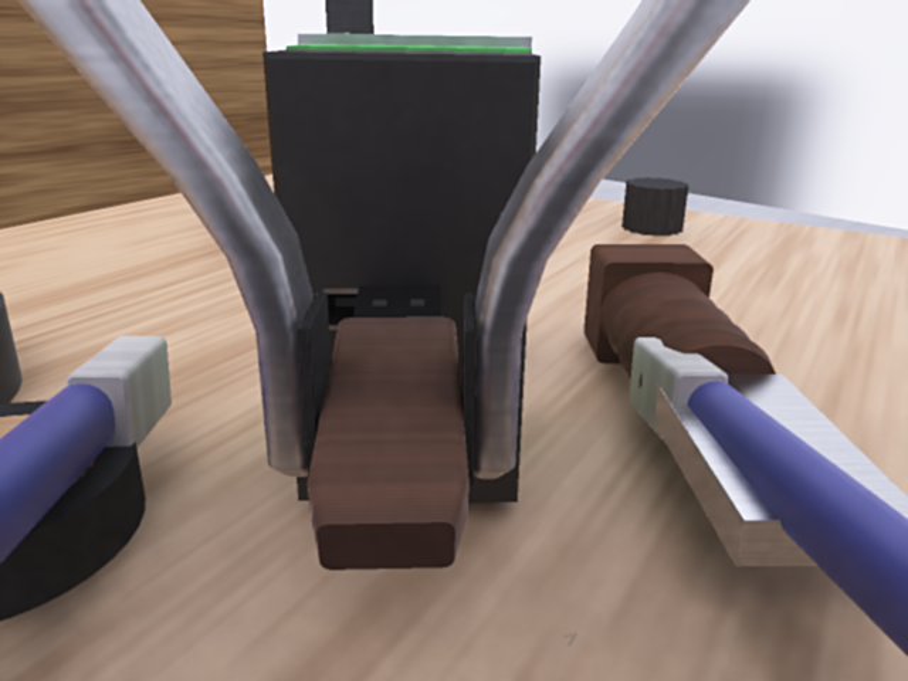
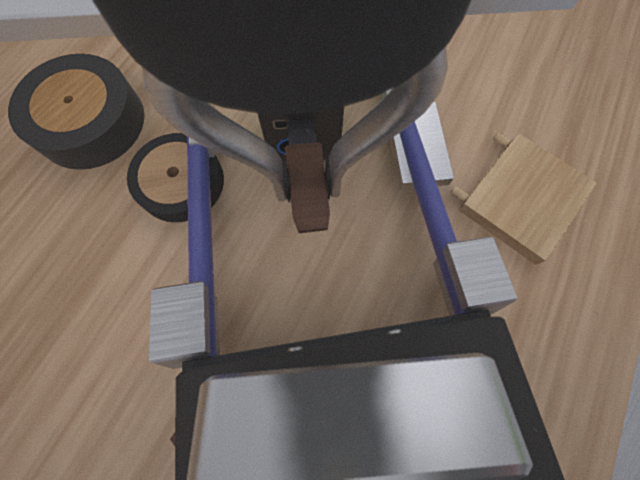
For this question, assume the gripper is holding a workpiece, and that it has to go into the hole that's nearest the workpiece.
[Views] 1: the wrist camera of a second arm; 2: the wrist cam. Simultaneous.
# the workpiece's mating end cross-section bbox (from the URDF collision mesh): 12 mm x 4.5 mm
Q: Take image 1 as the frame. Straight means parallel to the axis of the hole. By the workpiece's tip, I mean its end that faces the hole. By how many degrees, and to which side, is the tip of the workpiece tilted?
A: 4° to the left
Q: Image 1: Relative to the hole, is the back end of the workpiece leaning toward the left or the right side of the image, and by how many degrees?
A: Toward the right side, 4 degrees
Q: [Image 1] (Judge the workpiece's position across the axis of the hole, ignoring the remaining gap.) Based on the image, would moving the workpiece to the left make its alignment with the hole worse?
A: No
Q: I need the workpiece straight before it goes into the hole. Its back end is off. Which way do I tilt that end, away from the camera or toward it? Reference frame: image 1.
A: Toward the camera.
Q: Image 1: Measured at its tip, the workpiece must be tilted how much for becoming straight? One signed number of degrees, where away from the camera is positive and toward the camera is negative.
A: +7°
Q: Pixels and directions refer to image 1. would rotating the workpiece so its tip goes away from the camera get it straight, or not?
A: yes
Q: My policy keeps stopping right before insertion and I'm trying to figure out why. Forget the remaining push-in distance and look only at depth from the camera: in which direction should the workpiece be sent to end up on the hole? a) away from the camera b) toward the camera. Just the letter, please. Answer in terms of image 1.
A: a
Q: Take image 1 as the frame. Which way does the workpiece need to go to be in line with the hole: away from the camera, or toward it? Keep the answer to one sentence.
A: It needs to go away from the camera.
